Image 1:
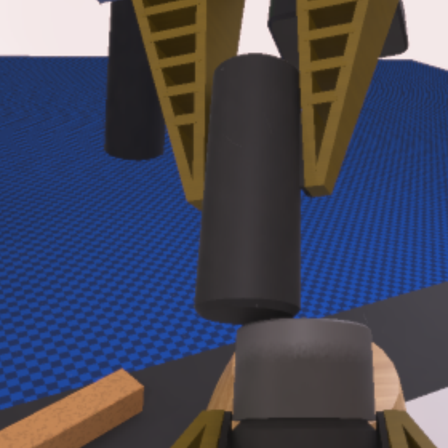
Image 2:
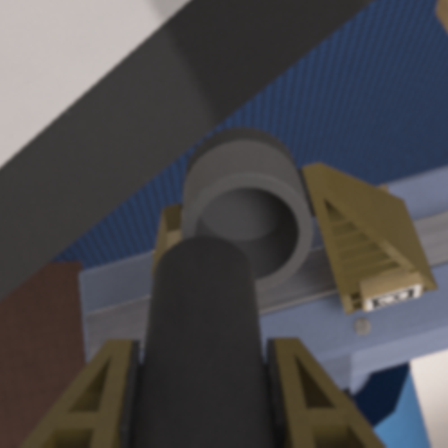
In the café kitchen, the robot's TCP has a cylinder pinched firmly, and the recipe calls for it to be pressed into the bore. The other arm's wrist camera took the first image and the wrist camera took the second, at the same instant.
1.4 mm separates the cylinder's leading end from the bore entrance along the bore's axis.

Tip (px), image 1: (247, 316)
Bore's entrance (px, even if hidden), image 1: (304, 330)
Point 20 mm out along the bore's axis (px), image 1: (304, 225)
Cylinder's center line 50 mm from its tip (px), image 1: (257, 77)
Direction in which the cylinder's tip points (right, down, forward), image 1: [0.00, 0.88, -0.47]
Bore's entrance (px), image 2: (247, 234)
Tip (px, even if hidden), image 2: (203, 277)
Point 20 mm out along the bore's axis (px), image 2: (254, 303)
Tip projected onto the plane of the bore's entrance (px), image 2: (203, 273)
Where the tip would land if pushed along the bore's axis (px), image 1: (246, 325)
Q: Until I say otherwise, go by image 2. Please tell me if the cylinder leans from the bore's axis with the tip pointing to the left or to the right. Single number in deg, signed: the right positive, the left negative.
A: 0
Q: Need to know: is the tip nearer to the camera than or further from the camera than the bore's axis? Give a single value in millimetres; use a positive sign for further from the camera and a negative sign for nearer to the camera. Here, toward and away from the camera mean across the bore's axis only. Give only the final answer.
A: 7.5
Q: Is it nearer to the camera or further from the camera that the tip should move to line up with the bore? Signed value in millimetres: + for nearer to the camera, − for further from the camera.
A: 7.5
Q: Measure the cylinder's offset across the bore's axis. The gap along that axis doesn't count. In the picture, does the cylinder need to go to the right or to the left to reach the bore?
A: It needs to go to the right.
